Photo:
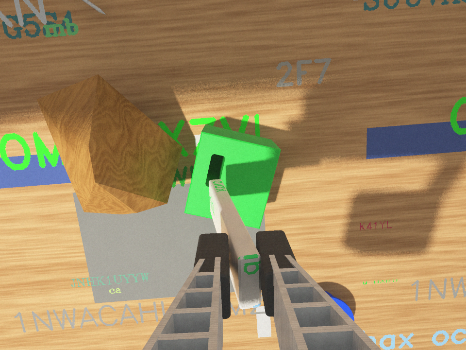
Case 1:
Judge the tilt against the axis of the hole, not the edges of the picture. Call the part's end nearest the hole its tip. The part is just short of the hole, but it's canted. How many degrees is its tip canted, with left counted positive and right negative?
+9°
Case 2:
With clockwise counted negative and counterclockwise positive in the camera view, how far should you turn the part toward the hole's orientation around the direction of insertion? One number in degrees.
-15°
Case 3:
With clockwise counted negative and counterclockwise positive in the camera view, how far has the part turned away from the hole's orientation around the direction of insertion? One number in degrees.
+15°
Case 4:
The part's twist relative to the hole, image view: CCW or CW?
CCW
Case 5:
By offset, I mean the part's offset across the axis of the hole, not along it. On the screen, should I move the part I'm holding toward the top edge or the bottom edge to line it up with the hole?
top
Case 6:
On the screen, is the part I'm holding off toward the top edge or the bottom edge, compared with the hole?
bottom
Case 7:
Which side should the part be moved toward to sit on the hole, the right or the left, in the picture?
left
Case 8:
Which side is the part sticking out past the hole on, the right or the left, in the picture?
right
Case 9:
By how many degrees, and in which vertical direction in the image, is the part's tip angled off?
2° up
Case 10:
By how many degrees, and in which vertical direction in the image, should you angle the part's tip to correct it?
2° down
